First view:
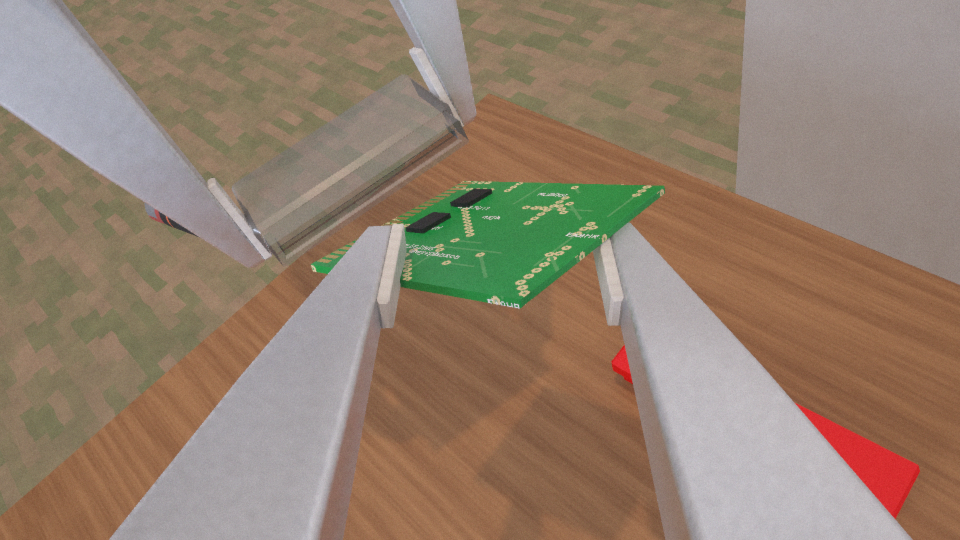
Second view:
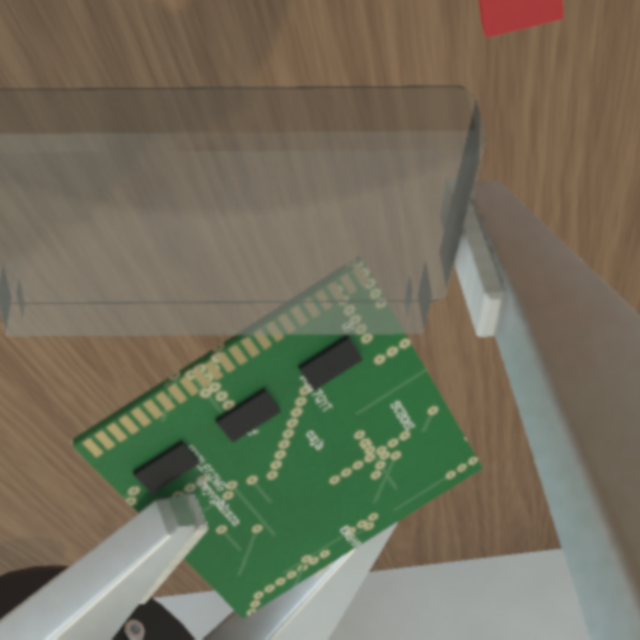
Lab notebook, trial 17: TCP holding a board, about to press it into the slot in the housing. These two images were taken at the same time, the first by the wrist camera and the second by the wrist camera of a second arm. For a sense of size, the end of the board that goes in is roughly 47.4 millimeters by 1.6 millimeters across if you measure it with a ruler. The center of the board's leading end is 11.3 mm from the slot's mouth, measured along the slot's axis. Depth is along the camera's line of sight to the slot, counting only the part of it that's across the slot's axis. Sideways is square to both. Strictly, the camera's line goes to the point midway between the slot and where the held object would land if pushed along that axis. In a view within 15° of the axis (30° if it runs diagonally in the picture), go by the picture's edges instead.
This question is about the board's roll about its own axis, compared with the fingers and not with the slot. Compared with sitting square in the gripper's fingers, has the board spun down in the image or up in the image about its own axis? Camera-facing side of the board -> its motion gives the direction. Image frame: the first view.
Down

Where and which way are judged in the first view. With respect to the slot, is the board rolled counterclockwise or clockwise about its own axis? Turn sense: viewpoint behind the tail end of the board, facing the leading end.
Clockwise

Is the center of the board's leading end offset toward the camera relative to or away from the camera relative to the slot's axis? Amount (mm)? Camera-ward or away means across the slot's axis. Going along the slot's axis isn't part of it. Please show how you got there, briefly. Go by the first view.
The first view: leading end at (395, 221), slot at (372, 192)
The second view: leading end at (215, 350), slot at (214, 313)
Let g be the gap along the axis, d the offset away from the first view's camera, and s the offset to the right in the first view
s ≈ -0.3 mm
In the first view it looks 8.0 mm out along the axis: 0.53 g + 0.85 d = 8.0
In the second view it looks 5.0 mm out along the axis: 0.61 g - 0.78 d + 0.1 s = 5.0
Solving: g = 11.3 mm, d = 2.4 mm
=> Away, 2.4 mm

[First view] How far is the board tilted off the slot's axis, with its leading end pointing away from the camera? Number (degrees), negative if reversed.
3

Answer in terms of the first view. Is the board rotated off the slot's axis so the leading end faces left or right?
Left

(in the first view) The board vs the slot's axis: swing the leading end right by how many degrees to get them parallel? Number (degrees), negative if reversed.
28
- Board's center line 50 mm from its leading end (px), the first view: (587, 238)
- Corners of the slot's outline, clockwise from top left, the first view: (280, 248), (455, 131), (459, 140), (286, 256)
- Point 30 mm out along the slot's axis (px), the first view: (425, 254)
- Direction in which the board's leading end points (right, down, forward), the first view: [-0.75, -0.11, 0.66]
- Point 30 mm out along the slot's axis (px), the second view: (215, 437)
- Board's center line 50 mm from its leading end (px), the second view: (354, 532)
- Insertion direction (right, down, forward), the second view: [-0.01, -0.67, -0.74]
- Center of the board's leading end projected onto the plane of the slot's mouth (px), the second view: (214, 299)
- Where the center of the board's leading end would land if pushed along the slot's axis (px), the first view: (377, 200)
